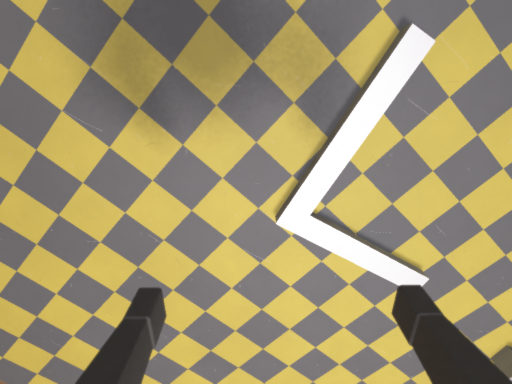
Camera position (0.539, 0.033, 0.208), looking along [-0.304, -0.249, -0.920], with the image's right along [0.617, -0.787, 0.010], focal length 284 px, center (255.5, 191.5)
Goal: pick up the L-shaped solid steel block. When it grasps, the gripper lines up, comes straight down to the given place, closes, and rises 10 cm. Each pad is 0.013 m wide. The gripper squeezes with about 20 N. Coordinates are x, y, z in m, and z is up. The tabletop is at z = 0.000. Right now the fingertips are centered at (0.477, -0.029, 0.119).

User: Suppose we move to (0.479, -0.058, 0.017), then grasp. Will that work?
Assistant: No

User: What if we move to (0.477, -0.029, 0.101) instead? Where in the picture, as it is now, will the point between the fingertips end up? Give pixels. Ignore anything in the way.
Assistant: (276, 272)

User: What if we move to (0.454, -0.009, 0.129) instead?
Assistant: (202, 333)

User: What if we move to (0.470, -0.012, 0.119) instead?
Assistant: (236, 293)

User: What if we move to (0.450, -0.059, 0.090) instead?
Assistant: (284, 318)
